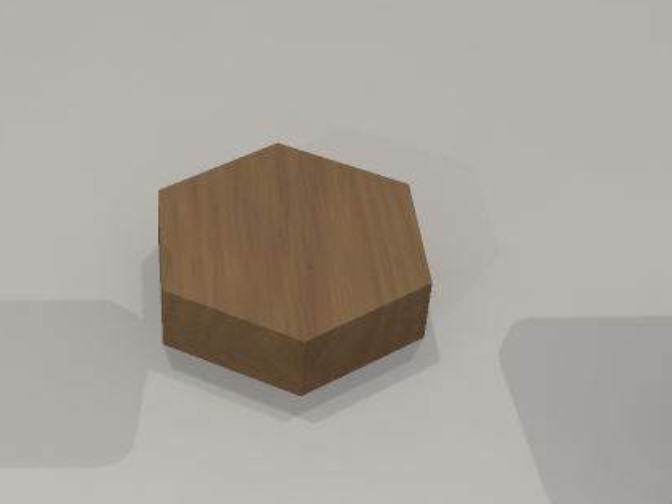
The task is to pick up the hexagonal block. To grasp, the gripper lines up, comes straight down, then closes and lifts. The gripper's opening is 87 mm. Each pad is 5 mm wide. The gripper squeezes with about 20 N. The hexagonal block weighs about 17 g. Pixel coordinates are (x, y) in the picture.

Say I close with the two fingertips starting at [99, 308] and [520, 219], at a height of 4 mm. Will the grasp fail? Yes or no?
No
